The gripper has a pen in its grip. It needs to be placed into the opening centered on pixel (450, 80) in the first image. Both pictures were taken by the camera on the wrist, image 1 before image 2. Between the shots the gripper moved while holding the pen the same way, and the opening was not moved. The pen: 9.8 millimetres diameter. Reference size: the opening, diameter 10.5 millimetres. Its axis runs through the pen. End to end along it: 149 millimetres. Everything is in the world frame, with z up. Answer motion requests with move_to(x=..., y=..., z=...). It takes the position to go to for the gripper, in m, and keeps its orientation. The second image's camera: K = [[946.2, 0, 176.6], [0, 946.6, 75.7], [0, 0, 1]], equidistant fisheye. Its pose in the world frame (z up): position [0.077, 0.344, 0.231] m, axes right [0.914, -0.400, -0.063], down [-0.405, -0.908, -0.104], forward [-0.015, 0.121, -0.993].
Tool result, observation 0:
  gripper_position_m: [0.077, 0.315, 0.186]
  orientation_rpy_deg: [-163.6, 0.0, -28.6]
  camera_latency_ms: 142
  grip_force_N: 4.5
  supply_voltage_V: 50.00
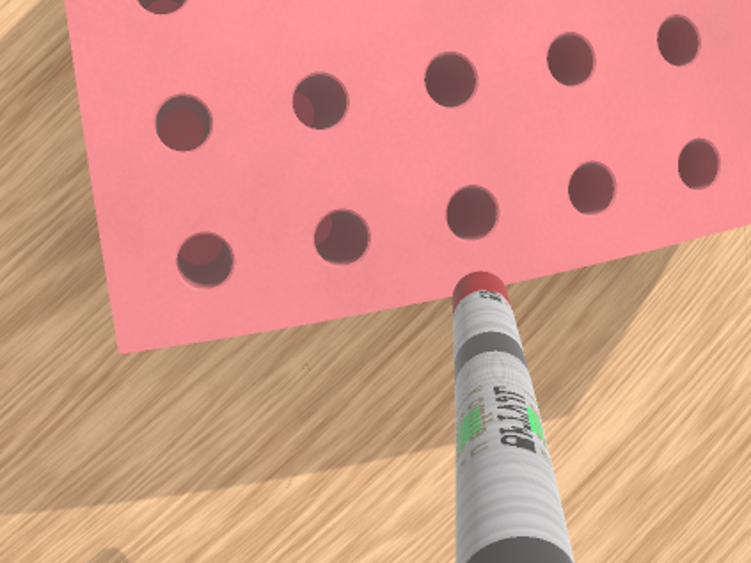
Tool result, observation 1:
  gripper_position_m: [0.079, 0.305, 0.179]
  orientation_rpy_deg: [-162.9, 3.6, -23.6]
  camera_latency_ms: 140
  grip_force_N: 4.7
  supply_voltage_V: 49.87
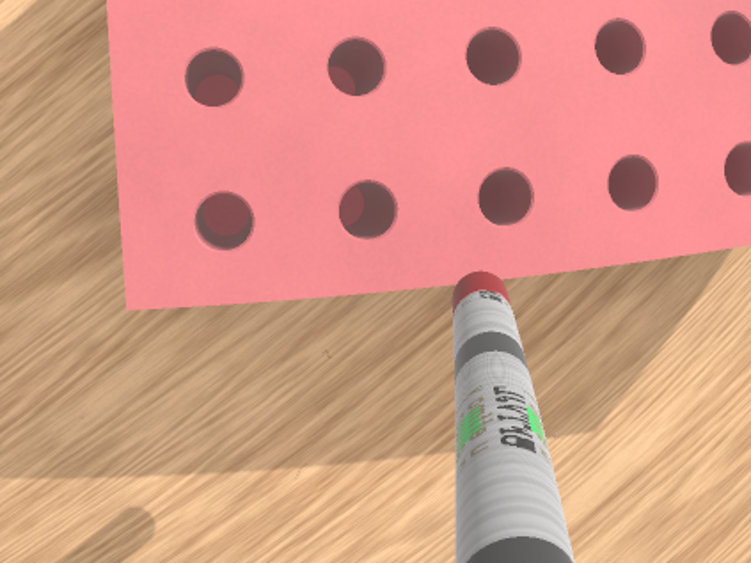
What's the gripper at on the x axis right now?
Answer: 0.079 m
